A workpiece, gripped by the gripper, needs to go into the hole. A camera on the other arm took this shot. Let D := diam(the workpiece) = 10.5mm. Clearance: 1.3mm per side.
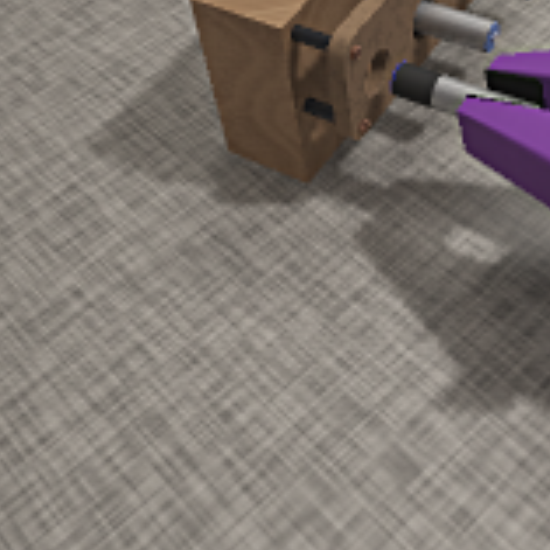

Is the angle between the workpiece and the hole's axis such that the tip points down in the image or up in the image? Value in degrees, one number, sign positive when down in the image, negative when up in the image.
0.0
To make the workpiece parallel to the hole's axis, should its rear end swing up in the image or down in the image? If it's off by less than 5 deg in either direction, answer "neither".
neither
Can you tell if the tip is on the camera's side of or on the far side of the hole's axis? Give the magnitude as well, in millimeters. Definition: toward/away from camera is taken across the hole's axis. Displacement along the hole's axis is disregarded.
Can't tell exactly from this view: somewhere between 5 mm to the camera's side and 7 mm to the far side. A closer look or another angle would help.
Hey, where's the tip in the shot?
(398, 78)
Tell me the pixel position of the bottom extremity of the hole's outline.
(370, 93)
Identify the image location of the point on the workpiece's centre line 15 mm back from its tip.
(442, 93)
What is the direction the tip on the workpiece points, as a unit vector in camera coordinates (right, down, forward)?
[-0.84, -0.33, 0.43]
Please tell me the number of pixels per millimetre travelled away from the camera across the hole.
1.4
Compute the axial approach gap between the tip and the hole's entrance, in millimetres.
7
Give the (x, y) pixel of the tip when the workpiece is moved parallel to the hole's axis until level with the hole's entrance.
(377, 71)
